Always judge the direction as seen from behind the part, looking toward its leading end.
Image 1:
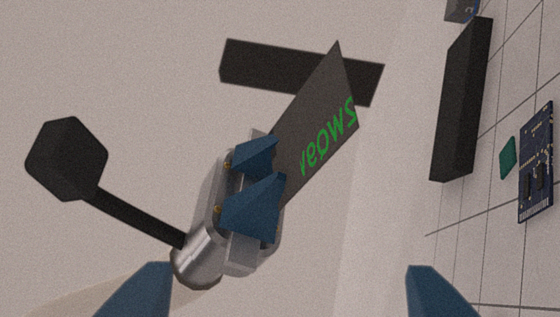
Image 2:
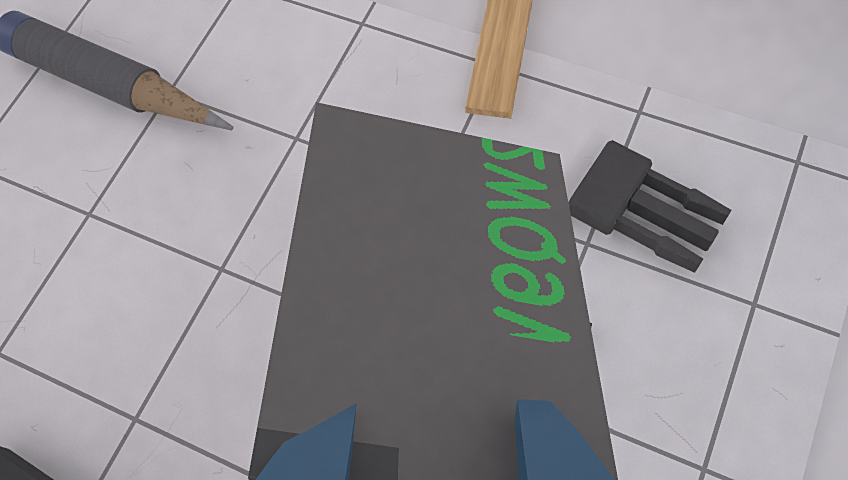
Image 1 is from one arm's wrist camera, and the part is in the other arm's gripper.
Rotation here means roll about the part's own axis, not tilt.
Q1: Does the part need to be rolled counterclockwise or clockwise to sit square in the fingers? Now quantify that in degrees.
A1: Counterclockwise, 15°
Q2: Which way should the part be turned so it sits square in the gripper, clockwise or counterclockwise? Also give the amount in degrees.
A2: Counterclockwise, 15°
